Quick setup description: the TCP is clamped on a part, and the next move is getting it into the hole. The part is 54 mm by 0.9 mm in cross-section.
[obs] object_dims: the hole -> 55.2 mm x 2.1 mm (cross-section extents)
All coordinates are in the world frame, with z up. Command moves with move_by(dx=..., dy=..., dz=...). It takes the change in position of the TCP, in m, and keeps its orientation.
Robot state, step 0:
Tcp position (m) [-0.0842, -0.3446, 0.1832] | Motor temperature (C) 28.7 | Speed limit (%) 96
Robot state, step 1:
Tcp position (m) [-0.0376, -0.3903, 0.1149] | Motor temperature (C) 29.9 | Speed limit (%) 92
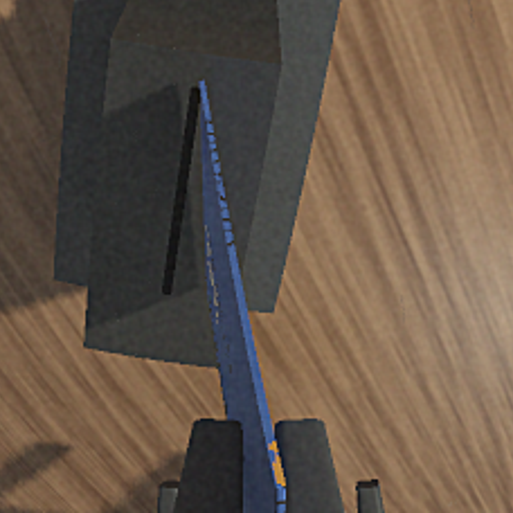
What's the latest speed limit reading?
92%
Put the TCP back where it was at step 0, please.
move_by(dx=-0.0466, dy=0.0457, dz=0.0683)
